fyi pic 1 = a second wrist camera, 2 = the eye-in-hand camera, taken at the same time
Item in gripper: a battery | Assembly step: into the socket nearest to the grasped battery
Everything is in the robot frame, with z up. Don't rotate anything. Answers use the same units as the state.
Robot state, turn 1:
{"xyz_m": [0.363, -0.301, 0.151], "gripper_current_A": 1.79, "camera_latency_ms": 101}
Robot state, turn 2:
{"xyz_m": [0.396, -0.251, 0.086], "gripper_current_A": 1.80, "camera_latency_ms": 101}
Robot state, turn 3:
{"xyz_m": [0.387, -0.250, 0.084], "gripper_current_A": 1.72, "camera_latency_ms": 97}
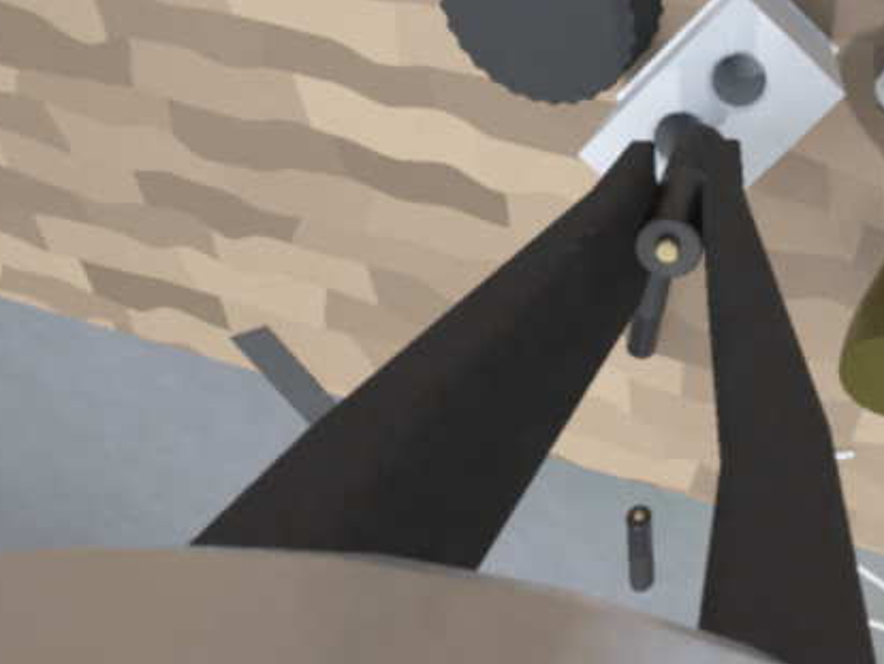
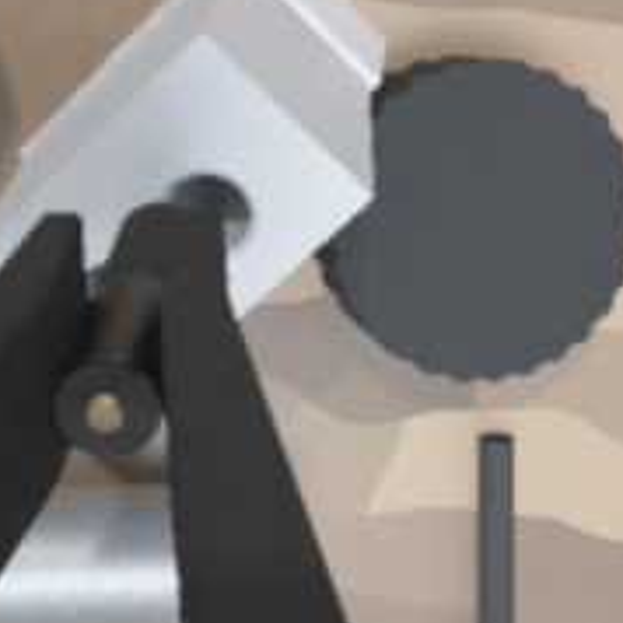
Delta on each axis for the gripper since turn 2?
[-0.009, 0.001, -0.002]
